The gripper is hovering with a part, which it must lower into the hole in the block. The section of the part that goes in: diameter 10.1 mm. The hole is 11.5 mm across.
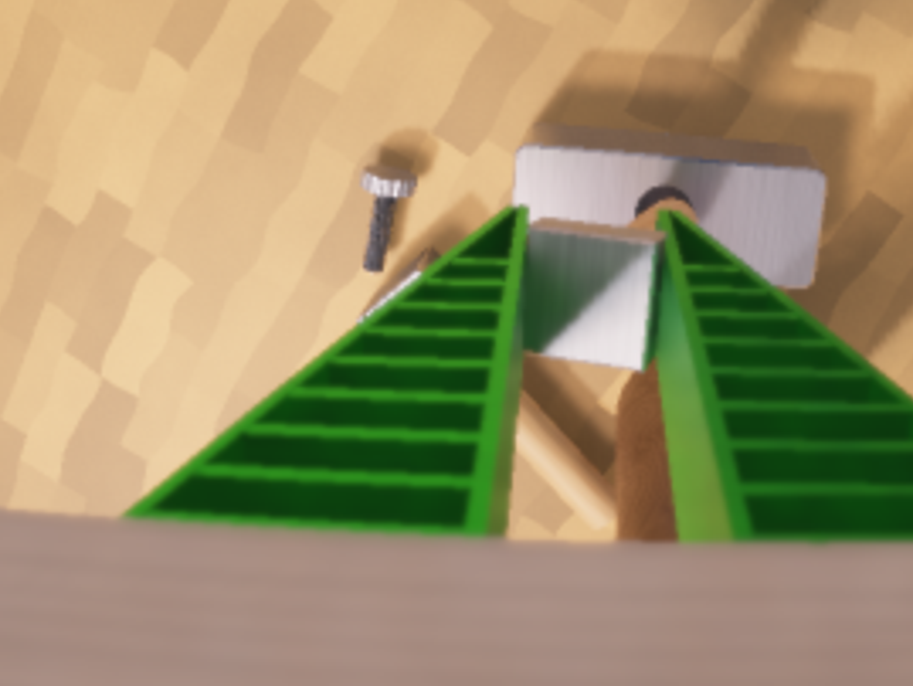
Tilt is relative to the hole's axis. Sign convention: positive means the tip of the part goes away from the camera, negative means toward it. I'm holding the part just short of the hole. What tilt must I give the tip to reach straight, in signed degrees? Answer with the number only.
-8.2

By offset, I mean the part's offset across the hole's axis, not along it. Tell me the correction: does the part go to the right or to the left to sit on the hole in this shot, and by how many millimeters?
To the left, 1.4 millimeters

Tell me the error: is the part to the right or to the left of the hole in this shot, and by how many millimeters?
To the right, 1.4 millimeters

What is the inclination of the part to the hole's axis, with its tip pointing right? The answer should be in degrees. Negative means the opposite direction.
9.8

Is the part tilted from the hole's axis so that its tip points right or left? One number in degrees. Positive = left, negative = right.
-9.8

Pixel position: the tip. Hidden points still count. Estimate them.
(671, 225)

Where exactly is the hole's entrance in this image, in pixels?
(664, 213)

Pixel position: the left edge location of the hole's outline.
(634, 215)

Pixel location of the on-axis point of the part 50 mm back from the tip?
(618, 270)

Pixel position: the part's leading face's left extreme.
(646, 225)

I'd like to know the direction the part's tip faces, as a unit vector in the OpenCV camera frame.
[0.24, -0.20, 0.95]

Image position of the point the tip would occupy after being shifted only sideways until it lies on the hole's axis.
(664, 219)
